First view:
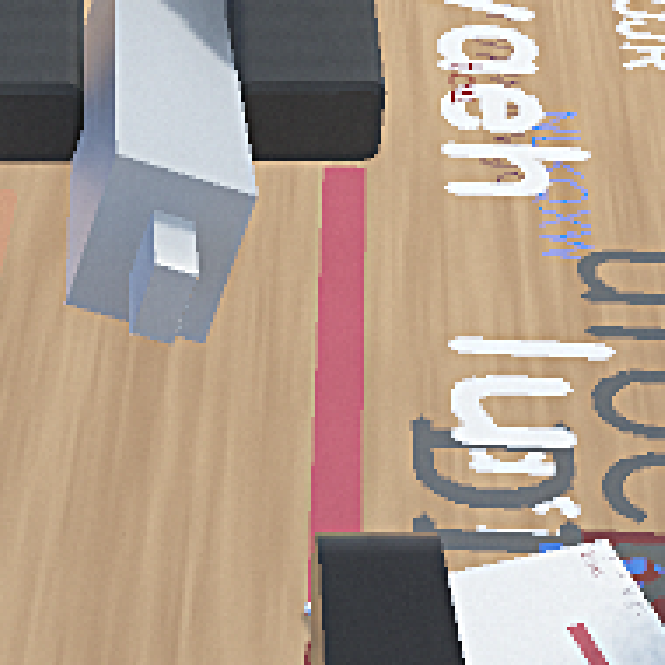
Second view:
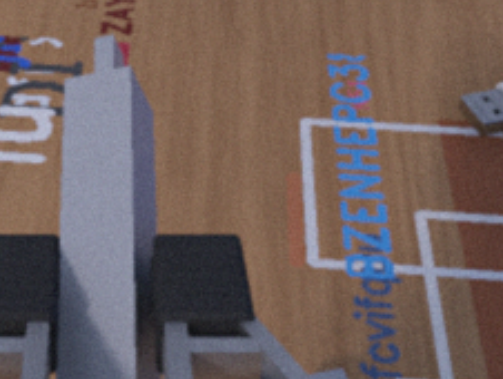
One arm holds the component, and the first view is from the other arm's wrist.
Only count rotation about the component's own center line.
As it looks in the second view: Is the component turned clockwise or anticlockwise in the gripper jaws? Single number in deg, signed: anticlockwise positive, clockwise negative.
18.2
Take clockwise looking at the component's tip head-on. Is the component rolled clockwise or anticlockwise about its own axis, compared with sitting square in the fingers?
Clockwise
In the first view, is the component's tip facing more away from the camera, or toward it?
Toward
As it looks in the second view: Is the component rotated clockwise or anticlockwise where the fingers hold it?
Anticlockwise
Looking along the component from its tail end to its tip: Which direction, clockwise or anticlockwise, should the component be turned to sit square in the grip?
Clockwise
